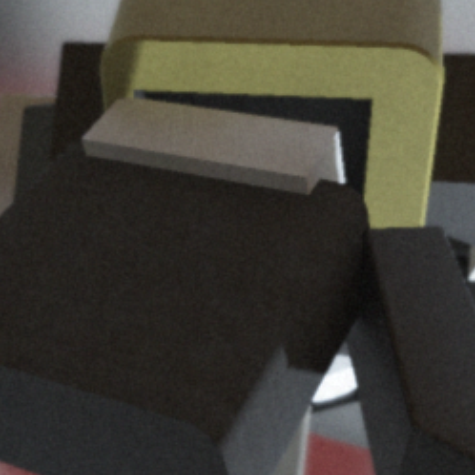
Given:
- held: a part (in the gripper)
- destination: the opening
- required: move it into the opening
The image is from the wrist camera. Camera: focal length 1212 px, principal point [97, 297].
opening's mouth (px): [250, 162]
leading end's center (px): [241, 180]
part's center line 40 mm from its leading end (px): [70, 406]
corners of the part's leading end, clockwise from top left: [129, 97], [337, 127], [354, 264], [161, 224]
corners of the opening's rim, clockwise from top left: [132, 89], [373, 98], [361, 231], [143, 218]
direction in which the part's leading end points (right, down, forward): [0.52, -0.65, 0.55]
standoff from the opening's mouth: 8.0 mm
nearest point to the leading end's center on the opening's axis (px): [244, 203]
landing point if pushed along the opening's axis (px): [247, 140]
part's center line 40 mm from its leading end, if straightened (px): [200, 434]
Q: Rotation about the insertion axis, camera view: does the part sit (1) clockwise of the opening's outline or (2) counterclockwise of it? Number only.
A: 2
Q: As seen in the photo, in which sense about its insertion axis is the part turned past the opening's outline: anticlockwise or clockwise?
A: anticlockwise
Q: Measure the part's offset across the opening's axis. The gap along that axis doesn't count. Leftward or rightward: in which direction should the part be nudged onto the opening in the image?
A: Rightward
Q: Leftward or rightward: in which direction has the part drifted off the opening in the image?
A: Leftward
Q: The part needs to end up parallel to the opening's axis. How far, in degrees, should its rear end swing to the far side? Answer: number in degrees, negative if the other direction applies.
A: -4
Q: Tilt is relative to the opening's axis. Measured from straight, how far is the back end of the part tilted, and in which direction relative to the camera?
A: 4°, away from the camera
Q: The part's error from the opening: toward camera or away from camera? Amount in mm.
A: Toward camera, 3.7 mm.
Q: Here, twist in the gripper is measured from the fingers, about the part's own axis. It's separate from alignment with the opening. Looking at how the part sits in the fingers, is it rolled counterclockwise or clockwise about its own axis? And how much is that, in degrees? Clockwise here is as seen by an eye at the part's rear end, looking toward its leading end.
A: counterclockwise, 14°
